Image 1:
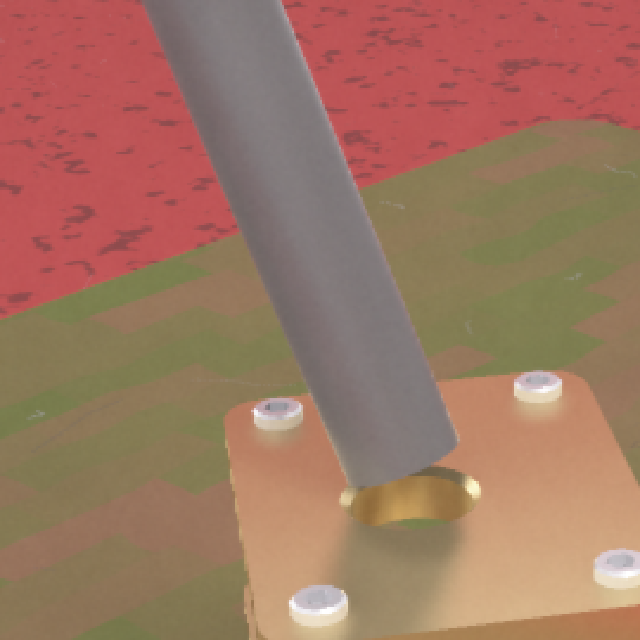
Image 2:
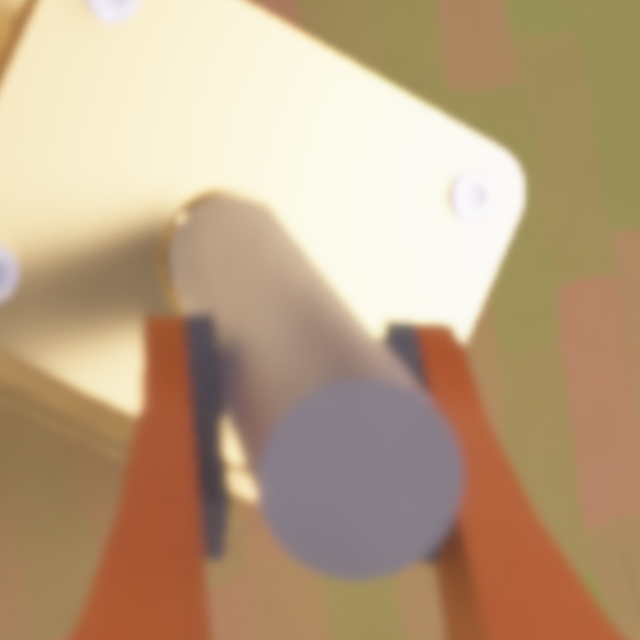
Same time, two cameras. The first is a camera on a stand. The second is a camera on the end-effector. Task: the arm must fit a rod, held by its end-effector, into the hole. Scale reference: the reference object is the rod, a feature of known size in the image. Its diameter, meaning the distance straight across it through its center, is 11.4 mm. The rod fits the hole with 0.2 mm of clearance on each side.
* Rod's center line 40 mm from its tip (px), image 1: (236,60)
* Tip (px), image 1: (403,460)
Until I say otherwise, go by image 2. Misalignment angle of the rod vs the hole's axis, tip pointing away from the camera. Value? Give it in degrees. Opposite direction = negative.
+19
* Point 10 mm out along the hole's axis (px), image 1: (404,402)
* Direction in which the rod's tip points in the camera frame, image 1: [0.33, 0.88, 0.35]
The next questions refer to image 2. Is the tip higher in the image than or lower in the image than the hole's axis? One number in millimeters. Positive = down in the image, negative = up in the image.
-0.1
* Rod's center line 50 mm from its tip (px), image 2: (294,366)
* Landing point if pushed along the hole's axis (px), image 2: (216,259)
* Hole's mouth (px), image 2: (226,260)
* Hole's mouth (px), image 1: (411,496)
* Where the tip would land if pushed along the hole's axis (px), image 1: (406,492)
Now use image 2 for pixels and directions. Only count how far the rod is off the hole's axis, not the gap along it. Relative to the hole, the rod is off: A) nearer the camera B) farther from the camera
A
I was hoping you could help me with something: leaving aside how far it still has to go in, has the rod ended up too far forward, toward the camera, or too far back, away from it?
forward
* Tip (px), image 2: (231,258)
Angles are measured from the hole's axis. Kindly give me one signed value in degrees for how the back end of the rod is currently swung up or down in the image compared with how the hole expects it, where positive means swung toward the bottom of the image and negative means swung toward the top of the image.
+9°
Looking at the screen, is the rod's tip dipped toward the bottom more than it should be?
No
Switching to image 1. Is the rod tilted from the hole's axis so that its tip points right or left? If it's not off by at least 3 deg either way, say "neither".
Right
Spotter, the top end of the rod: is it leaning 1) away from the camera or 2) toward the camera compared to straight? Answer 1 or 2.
1
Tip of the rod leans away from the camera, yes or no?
No
